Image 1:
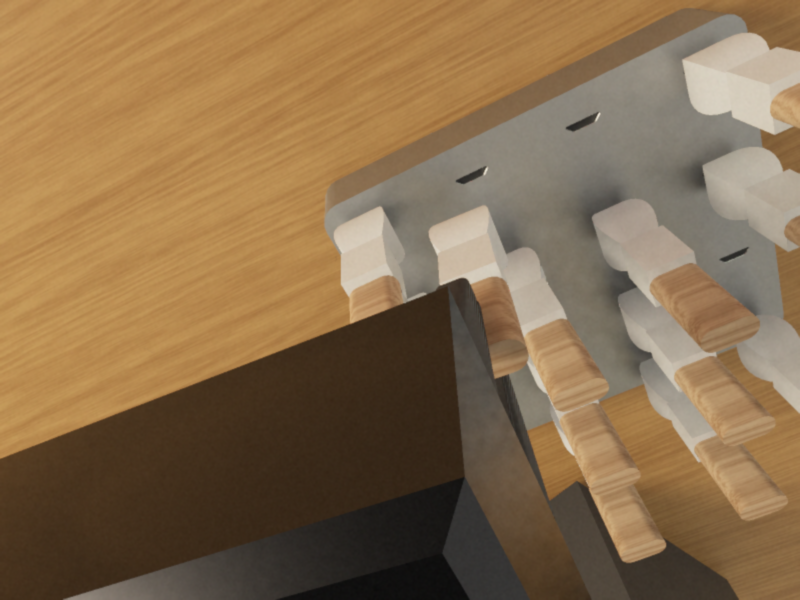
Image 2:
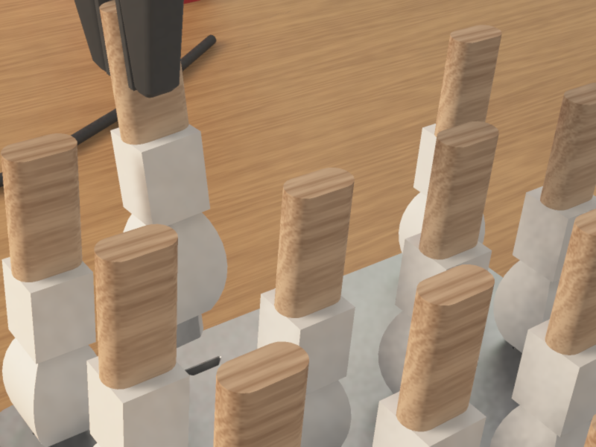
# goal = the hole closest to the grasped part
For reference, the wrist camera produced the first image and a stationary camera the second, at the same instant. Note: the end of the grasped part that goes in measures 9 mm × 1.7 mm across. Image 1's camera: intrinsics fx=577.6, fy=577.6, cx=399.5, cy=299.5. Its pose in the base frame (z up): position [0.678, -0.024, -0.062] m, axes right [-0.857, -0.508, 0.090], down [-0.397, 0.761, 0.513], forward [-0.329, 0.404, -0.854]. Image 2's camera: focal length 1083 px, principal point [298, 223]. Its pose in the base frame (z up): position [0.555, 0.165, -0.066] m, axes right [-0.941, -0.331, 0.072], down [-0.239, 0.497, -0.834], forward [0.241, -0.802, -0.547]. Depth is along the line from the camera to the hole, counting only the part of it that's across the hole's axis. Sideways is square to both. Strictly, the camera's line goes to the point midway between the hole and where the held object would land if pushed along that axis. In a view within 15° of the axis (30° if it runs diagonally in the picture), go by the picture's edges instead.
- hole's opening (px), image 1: [472, 176]
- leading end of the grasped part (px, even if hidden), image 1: [463, 219]
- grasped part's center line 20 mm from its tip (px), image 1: [468, 247]
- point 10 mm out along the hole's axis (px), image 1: [479, 189]
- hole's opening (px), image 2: [203, 366]
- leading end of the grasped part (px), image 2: [186, 341]
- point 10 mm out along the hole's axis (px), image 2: [204, 329]
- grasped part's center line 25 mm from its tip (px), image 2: [170, 232]
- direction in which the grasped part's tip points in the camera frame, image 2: [0.06, 0.86, 0.51]
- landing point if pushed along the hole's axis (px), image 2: [185, 392]
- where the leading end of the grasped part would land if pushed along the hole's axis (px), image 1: [454, 201]
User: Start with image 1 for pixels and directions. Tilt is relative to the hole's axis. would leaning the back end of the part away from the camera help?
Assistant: yes
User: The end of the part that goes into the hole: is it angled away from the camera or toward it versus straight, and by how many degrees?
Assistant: Away from the camera, 7°
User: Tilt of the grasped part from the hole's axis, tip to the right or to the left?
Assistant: right
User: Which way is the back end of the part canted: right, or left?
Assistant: It's canted left.
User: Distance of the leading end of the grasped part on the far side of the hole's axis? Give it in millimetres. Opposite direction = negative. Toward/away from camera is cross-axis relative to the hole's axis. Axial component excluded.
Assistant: +4.1
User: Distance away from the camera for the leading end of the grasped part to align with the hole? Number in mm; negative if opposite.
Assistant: -4.1
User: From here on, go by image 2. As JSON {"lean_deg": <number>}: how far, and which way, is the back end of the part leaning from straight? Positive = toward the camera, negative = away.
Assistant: {"lean_deg": -3}
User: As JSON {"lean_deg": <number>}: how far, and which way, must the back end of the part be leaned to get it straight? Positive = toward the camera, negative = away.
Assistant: {"lean_deg": 3}
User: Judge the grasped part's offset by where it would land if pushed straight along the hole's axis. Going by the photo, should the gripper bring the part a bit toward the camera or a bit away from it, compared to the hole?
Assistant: A bit away from the camera, 7.8 mm.
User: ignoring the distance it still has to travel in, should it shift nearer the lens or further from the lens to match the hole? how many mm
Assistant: further from the lens, 7.8 mm
